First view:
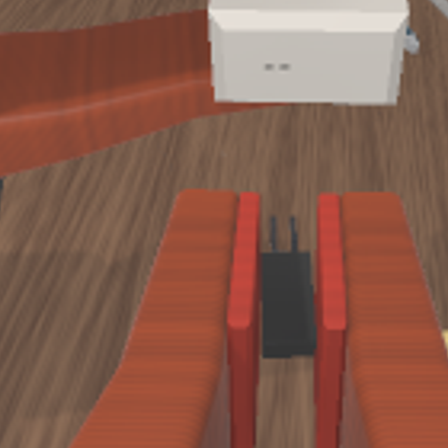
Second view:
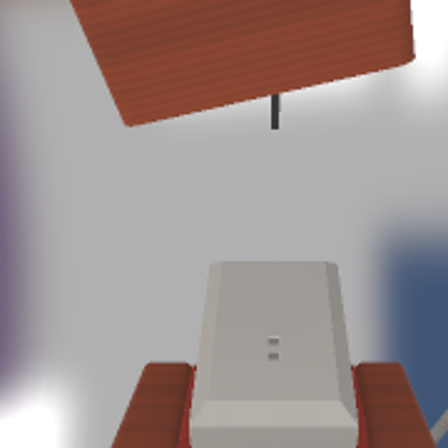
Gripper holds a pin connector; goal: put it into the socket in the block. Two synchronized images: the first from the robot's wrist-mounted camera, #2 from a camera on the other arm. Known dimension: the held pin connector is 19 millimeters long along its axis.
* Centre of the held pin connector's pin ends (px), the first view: (282, 218)
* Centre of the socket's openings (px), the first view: (276, 67)
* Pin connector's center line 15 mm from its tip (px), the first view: (288, 322)
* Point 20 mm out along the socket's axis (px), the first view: (273, 164)
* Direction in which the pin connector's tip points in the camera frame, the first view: [-0.05, -0.66, 0.75]
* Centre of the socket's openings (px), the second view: (273, 347)
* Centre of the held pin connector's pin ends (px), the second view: (275, 123)
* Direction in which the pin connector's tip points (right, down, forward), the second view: [0.00, 0.82, 0.57]
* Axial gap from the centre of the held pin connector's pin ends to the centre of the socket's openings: 29.1 mm
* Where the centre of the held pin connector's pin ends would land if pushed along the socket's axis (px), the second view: (274, 339)
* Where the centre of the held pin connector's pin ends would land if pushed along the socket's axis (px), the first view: (286, 68)
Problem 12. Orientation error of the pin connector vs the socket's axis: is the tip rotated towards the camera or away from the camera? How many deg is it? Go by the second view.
Unclear from this view: somewhere between 31° towards and 0°. I'd look again from closer, or from another side.
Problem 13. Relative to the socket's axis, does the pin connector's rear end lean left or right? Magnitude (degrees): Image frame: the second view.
Hard to tell from this view: probably between 11° left and 20° right. I'd look again from closer, or from another side.
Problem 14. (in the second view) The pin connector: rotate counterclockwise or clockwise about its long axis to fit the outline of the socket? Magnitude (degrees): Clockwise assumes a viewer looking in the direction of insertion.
Unclear from this view: somewhere between 14° clockwise and 17° counterclockwise. I'd look again from closer, or from another side.
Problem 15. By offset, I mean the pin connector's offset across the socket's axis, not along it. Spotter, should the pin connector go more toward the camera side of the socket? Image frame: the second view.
Yes
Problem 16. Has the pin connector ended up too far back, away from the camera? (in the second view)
Yes
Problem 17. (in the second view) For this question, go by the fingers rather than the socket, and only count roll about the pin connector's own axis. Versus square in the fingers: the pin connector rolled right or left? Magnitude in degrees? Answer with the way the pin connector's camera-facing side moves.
Can't tell exactly from this view: probably between 15° left and 16° right. A closer look or another angle would help.
